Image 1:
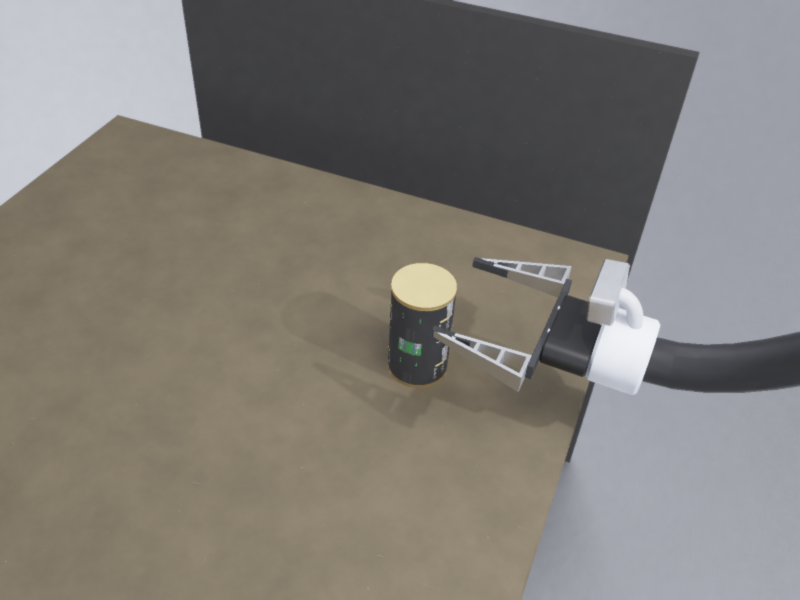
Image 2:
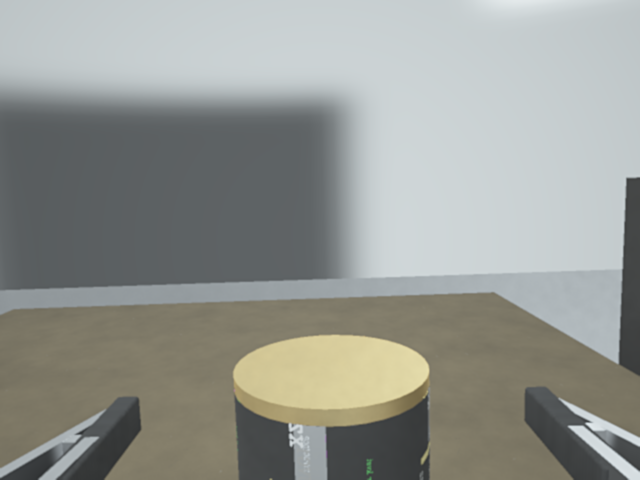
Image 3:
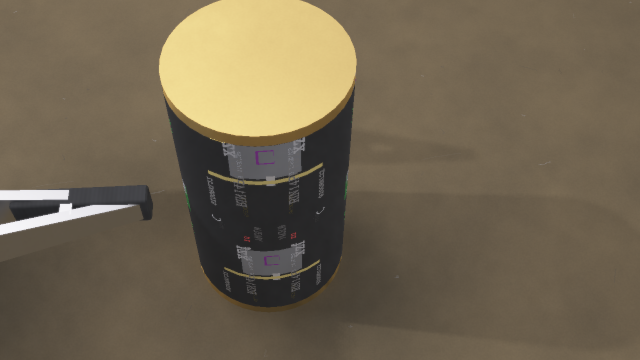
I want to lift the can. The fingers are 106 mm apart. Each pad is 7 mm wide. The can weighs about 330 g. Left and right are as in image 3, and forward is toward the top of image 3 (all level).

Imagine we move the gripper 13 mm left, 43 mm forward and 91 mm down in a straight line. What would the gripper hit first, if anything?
The table
